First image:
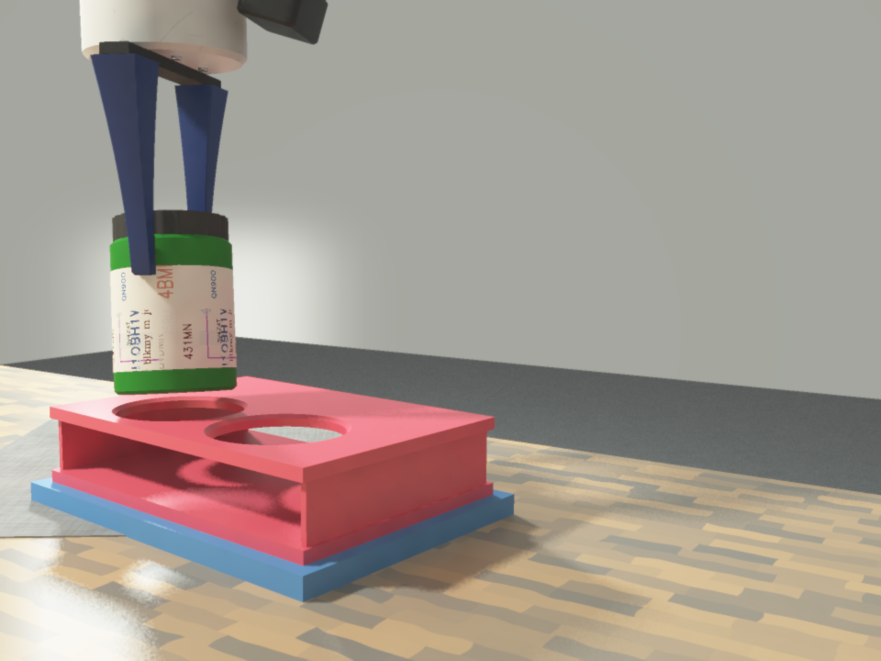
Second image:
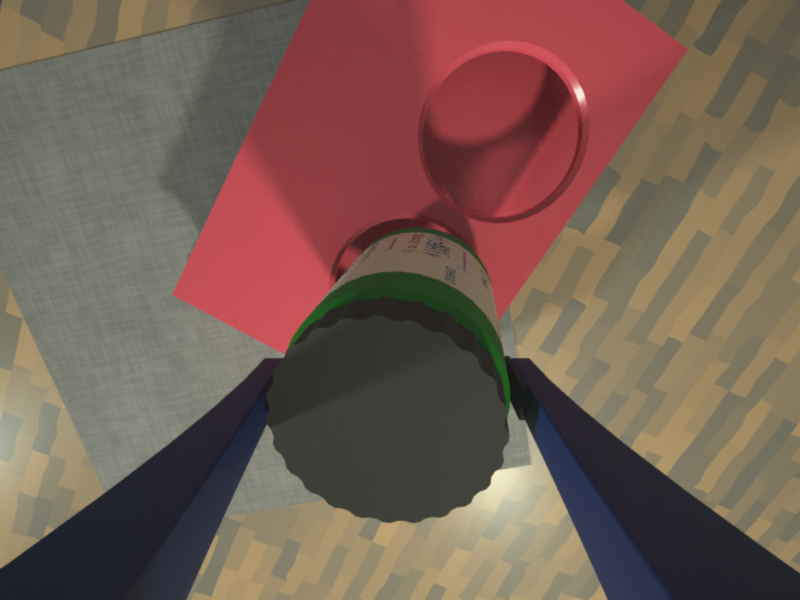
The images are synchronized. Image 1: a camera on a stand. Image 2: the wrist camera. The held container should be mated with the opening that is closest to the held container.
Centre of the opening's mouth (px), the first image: [181, 407]
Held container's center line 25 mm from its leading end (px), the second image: [412, 321]
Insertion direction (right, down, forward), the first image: [-0.01, 0.99, 0.11]
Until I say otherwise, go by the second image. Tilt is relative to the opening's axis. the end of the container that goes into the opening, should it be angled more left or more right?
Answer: left
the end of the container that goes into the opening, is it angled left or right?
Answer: right
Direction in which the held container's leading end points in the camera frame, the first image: [0.04, 1.00, -0.04]
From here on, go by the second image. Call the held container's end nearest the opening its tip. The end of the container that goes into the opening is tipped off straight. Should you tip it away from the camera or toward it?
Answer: away
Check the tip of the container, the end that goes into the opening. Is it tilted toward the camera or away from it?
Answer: Toward the camera
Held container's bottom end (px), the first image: [176, 392]
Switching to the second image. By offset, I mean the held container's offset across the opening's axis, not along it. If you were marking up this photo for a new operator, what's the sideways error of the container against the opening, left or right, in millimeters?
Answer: Right, 5 mm
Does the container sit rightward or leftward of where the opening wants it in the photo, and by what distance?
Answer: Rightward, 5 mm
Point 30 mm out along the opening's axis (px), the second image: [407, 313]
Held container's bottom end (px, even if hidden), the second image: [419, 297]
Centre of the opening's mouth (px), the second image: [406, 292]
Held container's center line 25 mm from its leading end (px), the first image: [175, 344]
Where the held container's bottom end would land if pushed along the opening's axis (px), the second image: [418, 292]
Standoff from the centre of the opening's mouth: 9 mm
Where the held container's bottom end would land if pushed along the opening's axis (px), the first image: [177, 409]
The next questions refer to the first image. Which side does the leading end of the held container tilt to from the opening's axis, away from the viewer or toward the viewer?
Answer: Toward
